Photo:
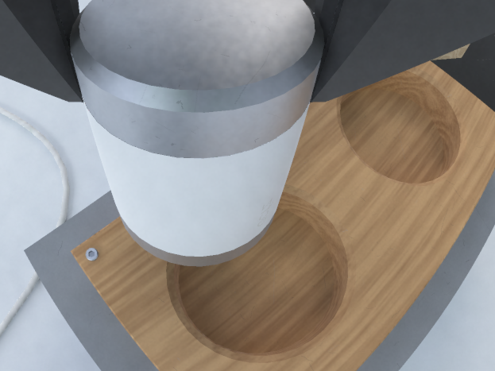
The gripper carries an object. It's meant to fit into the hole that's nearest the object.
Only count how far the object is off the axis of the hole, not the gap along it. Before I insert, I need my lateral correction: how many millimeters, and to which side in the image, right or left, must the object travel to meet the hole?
18.8 mm, right
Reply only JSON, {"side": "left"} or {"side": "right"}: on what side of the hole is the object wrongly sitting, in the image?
{"side": "left"}
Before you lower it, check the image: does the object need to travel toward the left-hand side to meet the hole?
No
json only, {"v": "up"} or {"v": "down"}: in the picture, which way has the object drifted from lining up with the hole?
{"v": "up"}
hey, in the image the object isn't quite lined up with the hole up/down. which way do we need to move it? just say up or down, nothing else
down
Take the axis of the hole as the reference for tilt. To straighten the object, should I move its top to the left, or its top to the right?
Top to the left
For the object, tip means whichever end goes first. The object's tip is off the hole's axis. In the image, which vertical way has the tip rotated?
Down
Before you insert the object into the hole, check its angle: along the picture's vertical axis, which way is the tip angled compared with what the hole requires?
Down
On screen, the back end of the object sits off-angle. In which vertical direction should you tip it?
Down
